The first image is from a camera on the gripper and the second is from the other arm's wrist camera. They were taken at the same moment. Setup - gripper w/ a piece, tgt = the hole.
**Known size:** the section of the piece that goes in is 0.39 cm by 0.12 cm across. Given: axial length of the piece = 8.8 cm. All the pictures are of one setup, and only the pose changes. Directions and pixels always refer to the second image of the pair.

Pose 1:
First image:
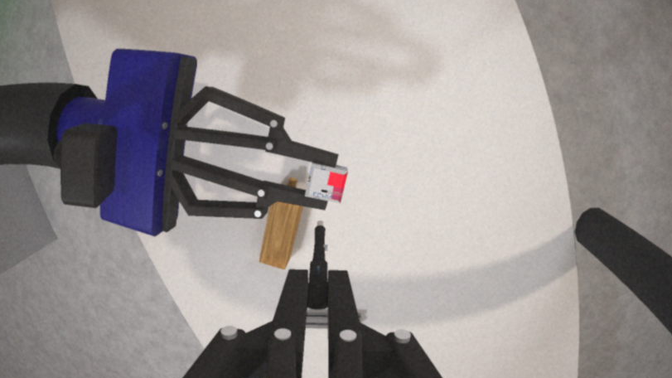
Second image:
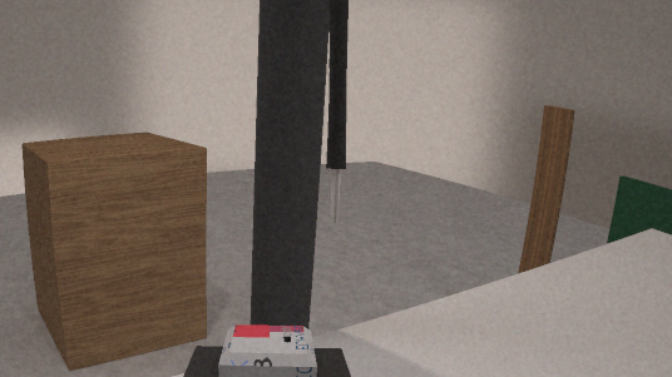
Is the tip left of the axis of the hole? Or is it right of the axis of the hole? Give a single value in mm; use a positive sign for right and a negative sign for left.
+10
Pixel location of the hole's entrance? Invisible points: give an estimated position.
[287, 339]
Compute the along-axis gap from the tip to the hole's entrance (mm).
29 mm

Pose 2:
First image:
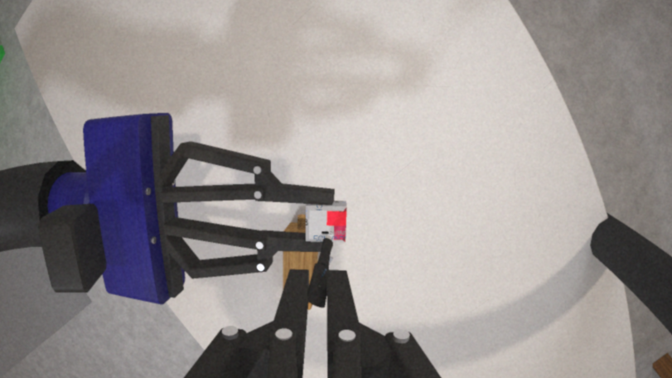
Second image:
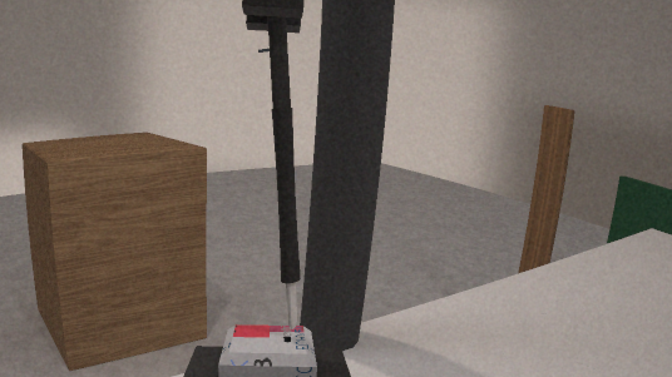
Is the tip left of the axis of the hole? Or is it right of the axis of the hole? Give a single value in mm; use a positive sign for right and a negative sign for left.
+1
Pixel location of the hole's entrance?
[287, 339]
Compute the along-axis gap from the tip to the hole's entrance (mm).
2 mm

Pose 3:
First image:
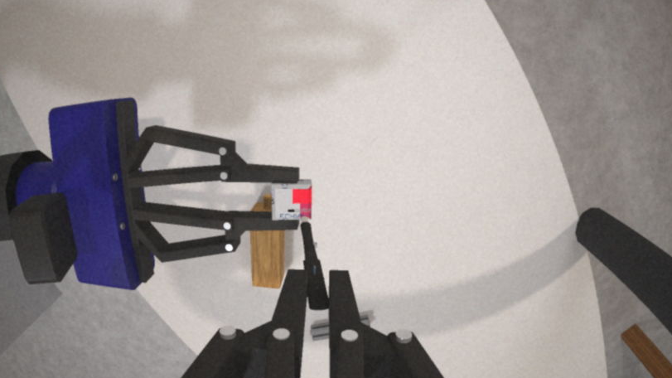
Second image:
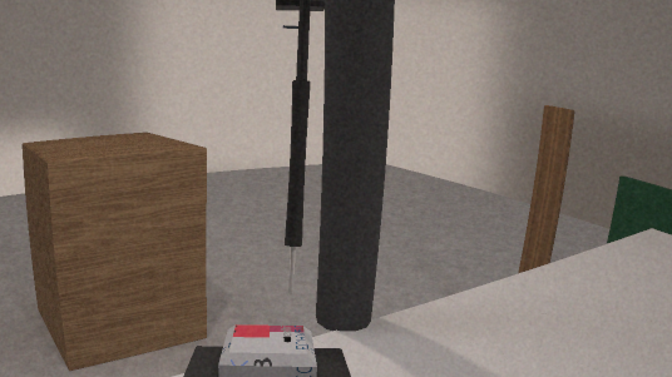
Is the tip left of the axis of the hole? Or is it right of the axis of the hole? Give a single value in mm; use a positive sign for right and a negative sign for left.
+1
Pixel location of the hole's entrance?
[287, 339]
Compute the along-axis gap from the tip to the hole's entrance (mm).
9 mm

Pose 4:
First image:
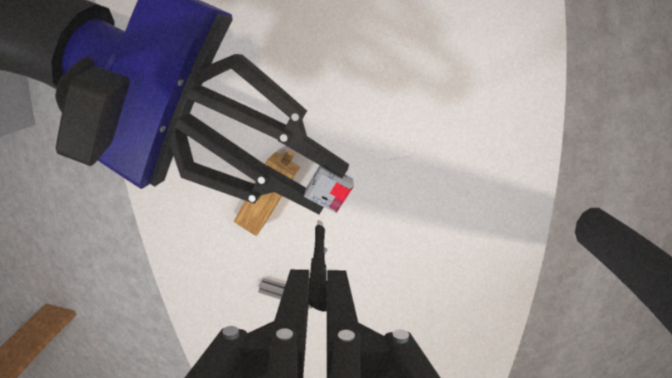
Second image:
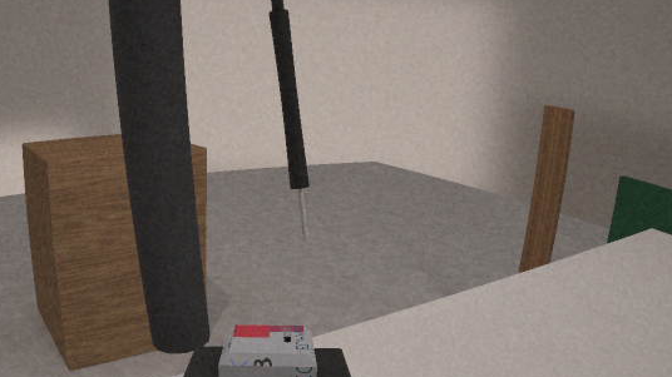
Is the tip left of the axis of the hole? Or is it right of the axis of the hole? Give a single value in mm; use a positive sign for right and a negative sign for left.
+4
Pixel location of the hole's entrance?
[287, 339]
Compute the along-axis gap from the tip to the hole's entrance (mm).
25 mm
